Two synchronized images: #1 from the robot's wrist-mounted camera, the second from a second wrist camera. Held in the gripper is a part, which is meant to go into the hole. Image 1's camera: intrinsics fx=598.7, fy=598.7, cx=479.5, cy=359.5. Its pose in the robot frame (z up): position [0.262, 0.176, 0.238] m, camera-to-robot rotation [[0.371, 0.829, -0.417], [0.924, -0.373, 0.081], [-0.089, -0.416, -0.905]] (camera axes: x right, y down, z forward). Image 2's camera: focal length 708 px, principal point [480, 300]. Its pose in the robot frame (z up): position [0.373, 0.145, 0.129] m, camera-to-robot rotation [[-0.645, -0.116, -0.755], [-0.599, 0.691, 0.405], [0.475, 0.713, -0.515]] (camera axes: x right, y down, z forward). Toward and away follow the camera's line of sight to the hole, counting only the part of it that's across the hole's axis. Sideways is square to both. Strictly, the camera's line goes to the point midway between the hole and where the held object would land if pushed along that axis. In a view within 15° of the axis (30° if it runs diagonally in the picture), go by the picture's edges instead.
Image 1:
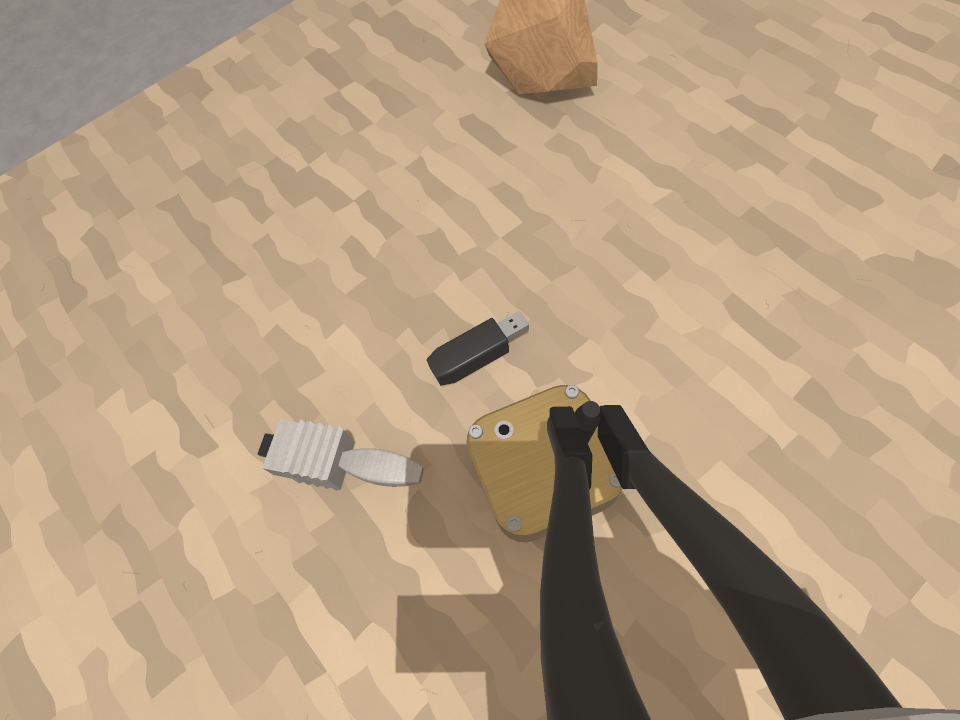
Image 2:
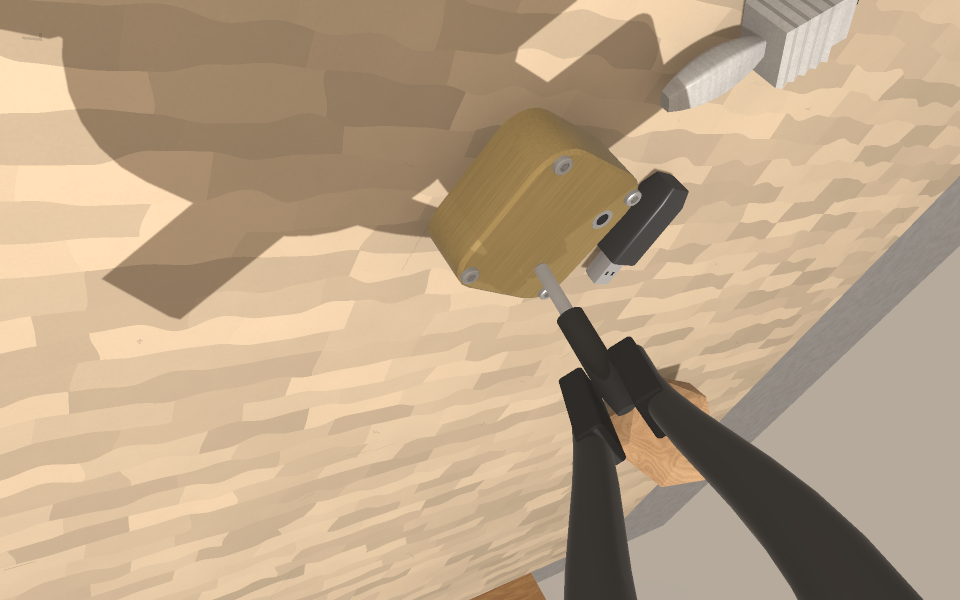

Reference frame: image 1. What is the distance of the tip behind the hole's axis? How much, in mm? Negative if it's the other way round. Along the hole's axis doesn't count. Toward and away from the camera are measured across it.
-12.2
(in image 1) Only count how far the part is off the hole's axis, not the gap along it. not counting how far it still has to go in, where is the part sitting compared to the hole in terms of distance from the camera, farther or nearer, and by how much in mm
nearer, 12.2 mm
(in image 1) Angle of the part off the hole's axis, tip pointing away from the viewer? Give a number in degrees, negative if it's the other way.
-0.2
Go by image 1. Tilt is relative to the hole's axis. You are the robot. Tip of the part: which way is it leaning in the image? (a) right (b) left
b
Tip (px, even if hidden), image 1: [568, 455]
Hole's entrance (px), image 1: [504, 429]
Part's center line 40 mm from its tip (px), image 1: [586, 418]
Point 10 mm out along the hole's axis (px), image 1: [502, 421]
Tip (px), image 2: [539, 266]
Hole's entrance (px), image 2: [602, 219]
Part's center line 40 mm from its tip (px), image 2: [610, 383]
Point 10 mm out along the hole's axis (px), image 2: [621, 241]
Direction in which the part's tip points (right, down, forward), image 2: [-0.40, -0.76, 0.50]
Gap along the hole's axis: 7.5 mm
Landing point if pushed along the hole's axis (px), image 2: [526, 248]
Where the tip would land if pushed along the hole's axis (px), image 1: [567, 460]
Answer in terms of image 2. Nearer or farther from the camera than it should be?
nearer
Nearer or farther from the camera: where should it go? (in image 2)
farther
